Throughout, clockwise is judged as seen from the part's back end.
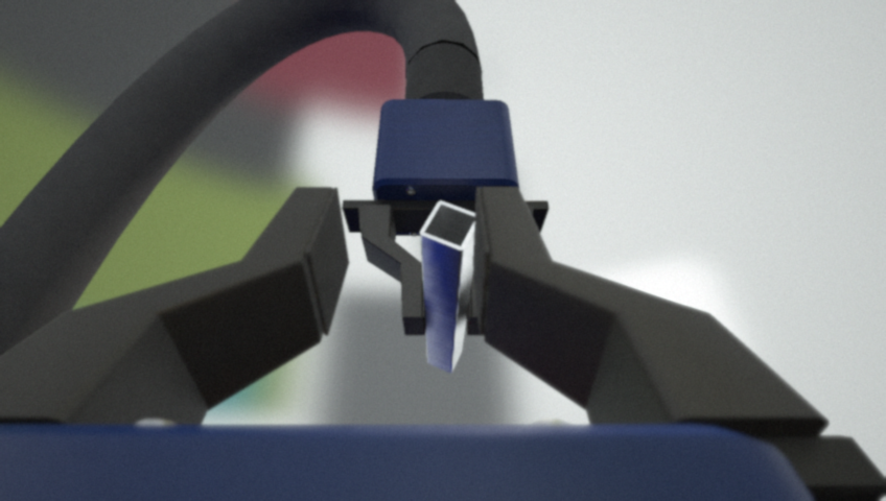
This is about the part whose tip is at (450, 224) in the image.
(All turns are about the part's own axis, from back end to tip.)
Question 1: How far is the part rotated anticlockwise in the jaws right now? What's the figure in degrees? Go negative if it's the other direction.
25
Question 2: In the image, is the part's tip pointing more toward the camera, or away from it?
toward
